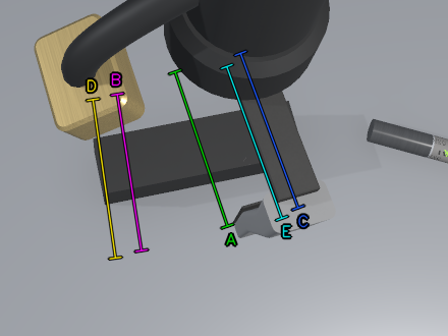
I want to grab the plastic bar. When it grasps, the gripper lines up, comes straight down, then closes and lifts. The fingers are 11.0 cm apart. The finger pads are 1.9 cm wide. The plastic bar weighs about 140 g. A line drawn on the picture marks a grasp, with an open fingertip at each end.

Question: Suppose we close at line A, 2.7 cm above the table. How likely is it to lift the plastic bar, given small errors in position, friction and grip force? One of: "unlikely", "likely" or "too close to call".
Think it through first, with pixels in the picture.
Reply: Open fingertips: (175, 72) and (227, 226)
Way in: clear.
The fingers overlap it by 0.4 cm from their tips.
Width at the pads: 3.8 cm
Once gripped, the pads press on it head-on.
Weight: about 140 g
Center of mass: (196, 152), 0.2 cm horizontally from the middle of where it's gripped
The pads can hold that.
Answer: likely
